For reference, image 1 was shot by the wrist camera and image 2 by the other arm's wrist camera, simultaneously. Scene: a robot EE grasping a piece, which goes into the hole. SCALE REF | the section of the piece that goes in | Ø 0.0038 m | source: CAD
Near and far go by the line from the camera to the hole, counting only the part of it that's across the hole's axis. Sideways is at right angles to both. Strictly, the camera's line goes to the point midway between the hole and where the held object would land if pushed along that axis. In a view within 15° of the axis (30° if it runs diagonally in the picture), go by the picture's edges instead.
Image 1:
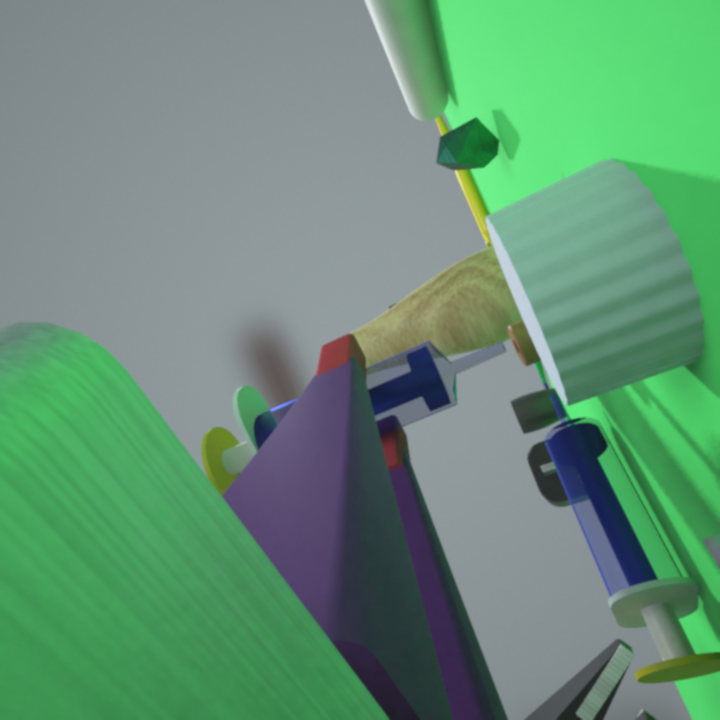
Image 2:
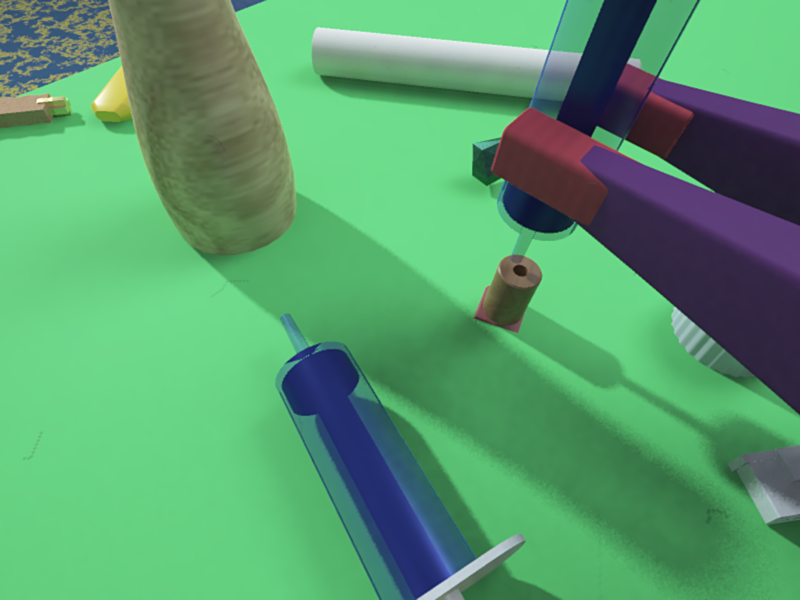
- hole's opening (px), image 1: [516, 346]
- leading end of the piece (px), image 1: [504, 346]
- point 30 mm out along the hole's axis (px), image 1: [413, 389]
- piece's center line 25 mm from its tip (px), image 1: [420, 382]
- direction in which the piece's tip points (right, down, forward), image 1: [0.90, -0.40, -0.18]
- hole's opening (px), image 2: [520, 270]
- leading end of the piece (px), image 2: [516, 259]
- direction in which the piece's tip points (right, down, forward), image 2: [-0.10, 0.58, 0.81]
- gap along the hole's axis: 2.7 mm
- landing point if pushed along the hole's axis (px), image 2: [513, 265]
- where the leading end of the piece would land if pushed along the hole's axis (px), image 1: [513, 342]

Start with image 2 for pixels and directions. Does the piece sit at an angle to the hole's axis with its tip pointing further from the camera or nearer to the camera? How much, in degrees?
0°

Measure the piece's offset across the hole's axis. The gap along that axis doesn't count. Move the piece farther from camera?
No

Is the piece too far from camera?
Yes

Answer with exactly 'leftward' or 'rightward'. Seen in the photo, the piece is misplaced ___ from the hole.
leftward

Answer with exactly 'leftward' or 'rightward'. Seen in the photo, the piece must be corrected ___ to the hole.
rightward
